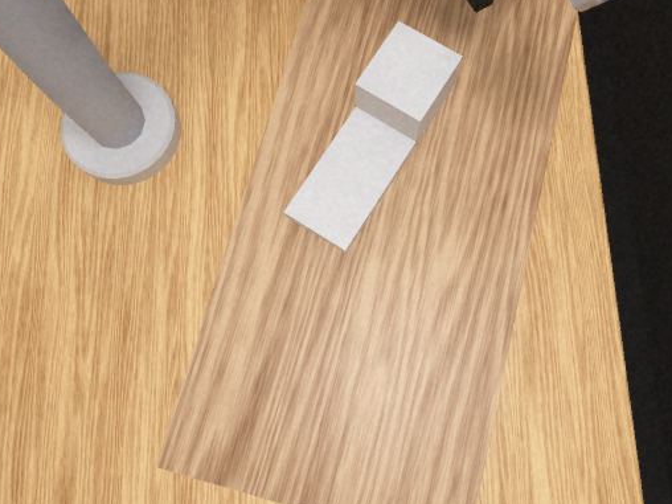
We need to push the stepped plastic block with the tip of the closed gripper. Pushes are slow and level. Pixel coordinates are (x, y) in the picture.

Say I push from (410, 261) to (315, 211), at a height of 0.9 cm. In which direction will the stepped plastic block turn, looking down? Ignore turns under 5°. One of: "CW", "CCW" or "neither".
CW
